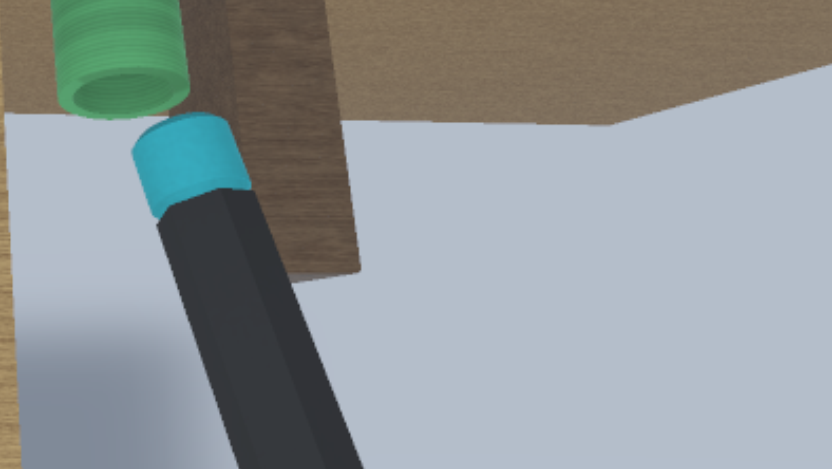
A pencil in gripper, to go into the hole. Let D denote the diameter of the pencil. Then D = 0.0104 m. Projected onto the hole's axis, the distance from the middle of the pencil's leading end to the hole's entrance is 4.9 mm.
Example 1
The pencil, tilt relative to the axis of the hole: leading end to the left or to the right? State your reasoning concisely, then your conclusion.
Leading end at x=176, y=131
30 mm back along its center line: x=281, y=418
If it were straight, that would be at x=213, y=428
The difference has a component of 68.8 px to the right
At about 11.2 px/mm, that's 68.8 / 11.2 = 6.1 mm
Its rear end leans asin(6.1 / 30) = 12° that way, so its leading end points to the left
Final answer: left

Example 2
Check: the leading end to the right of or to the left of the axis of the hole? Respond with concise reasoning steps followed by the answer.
Leading end at x=176, y=131, hole at x=123, y=94
Gap along the axis ≈ 4.9 mm
Pushed straight in, it lands at x=171, y=89
Its miss has a component of 48.4 px to the right
Scale that way ≈ 9.47 px/mm
Offset = 48.4 / 9.47 = 5.1 mm
Final answer: right

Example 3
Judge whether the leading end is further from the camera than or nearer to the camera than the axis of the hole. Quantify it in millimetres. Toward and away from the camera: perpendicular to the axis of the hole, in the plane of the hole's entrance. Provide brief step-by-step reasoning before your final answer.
Leading end at x=176, y=131, hole at x=123, y=94
Gap along the axis ≈ 4.9 mm
Pushed straight in, it lands at x=171, y=89
Its miss has a component of 0.6 px nearer to the camera
Scale that way ≈ 3.66 px/mm
Offset = 0.6 / 3.66 = 0.2 mm
Final answer: nearer, 0.2 mm

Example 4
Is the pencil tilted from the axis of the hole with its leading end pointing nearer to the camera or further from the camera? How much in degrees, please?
further, 1°
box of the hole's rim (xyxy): [72, 73, 174, 114]
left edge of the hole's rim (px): x=73, y=100
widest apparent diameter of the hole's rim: 102 px
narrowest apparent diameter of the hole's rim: 40 px
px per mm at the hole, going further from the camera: 3.6
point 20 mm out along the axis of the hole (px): x=141, y=275
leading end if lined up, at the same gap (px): x=127, y=136
